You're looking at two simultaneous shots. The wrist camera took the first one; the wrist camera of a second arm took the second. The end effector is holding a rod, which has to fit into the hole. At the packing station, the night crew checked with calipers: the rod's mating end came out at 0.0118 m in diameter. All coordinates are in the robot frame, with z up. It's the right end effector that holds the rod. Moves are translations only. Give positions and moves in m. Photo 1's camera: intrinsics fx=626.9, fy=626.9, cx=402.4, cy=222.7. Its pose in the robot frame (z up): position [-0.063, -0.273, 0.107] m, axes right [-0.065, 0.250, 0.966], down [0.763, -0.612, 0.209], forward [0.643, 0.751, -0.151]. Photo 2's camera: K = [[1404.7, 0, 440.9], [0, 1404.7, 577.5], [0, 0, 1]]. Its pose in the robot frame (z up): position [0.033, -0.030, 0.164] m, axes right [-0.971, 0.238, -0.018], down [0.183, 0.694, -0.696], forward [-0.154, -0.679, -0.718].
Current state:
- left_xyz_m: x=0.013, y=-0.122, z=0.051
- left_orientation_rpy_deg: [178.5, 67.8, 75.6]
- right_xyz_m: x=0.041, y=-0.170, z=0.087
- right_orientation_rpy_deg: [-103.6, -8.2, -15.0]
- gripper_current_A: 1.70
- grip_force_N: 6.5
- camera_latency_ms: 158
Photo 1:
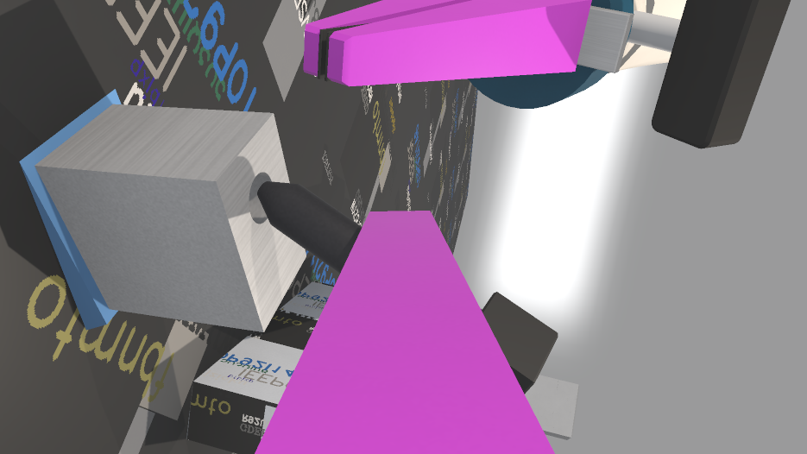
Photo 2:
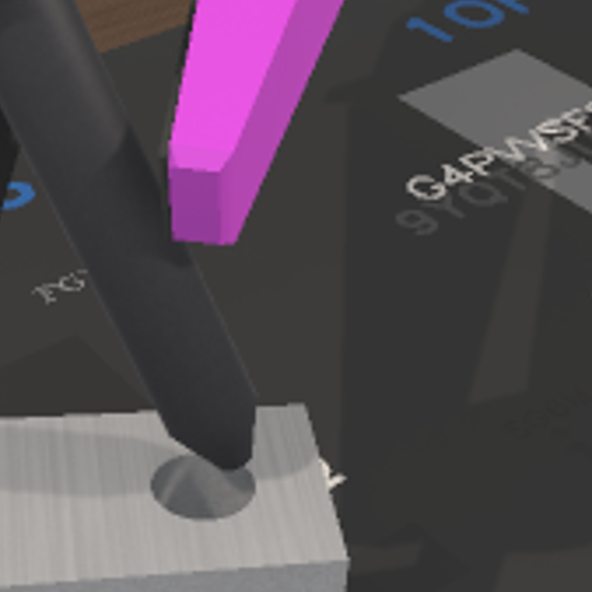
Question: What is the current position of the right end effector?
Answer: x=0.041, y=-0.170, z=0.087
